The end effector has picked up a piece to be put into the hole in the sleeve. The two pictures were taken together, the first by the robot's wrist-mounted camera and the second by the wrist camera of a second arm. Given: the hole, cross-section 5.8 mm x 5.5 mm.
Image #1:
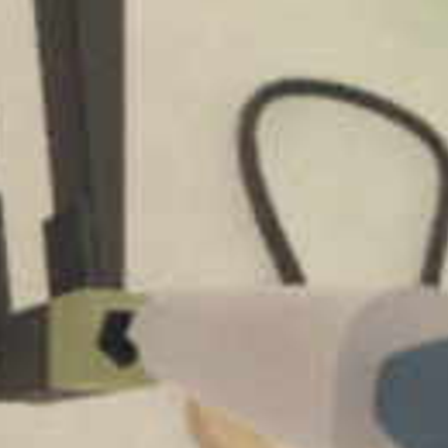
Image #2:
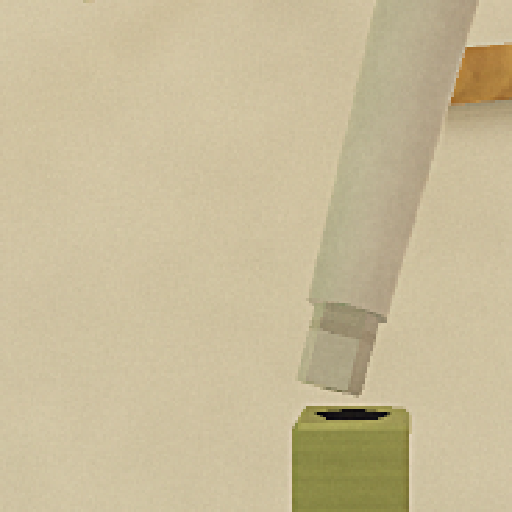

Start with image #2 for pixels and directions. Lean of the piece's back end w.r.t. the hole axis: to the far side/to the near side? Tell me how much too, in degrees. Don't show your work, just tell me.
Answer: far side, 11°

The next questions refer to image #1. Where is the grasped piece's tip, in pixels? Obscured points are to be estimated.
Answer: [152, 329]

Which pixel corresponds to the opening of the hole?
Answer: [123, 337]

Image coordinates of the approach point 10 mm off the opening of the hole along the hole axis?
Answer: [182, 323]

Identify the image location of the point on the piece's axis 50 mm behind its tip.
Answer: [411, 394]

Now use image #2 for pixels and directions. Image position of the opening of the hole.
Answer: [353, 414]

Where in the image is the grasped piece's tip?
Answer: [327, 388]

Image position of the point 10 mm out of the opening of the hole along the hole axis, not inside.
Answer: [353, 278]

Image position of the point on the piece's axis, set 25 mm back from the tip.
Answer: [410, 65]

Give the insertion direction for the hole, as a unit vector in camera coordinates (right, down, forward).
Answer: [-0.01, 1.00, 0.07]

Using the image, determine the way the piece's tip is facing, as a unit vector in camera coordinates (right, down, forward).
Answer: [-0.24, 0.96, -0.13]

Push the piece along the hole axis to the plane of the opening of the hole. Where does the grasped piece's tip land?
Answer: [327, 415]

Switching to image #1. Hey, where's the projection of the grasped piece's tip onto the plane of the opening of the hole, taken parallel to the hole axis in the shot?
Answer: [141, 331]
